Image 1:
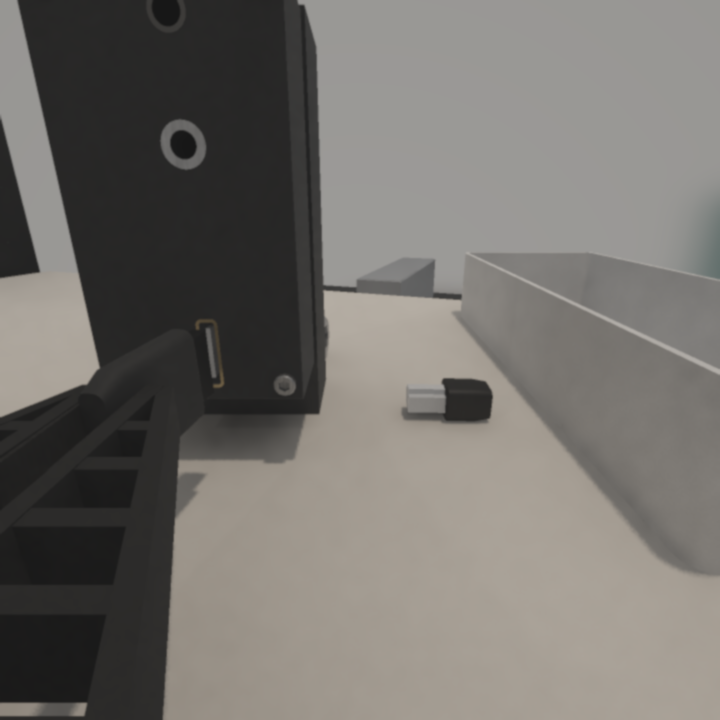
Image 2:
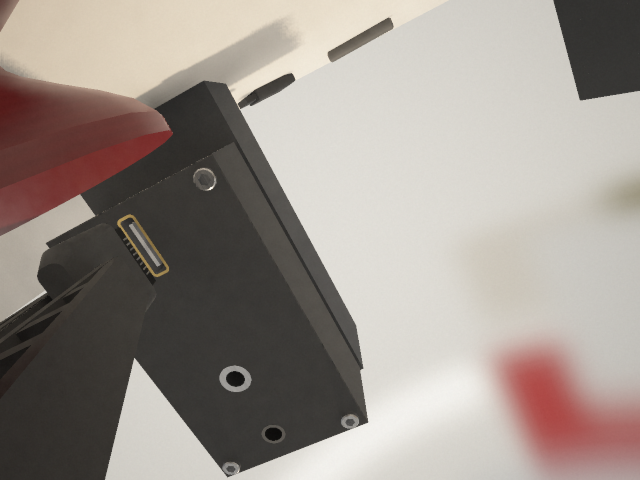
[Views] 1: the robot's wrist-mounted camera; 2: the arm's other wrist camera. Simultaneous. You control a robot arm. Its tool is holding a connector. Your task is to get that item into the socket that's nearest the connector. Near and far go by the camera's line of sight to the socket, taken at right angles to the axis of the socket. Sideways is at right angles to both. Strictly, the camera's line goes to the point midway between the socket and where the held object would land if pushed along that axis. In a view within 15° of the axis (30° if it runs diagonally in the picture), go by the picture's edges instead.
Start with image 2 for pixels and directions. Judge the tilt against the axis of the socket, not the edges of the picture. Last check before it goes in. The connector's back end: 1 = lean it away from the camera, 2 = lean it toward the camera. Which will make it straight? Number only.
1
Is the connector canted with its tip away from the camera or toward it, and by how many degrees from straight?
Tip away from the camera, 11°
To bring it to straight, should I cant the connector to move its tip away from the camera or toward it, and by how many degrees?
Tip toward the camera, 11°
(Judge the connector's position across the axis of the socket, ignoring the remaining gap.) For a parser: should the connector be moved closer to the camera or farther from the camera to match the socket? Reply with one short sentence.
It should be moved closer to the camera.
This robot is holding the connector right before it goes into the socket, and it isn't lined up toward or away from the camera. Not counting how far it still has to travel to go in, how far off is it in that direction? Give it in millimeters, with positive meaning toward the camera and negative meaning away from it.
-1 mm
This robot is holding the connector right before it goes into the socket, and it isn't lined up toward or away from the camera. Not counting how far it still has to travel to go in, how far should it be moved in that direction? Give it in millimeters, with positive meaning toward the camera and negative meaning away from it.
+1 mm
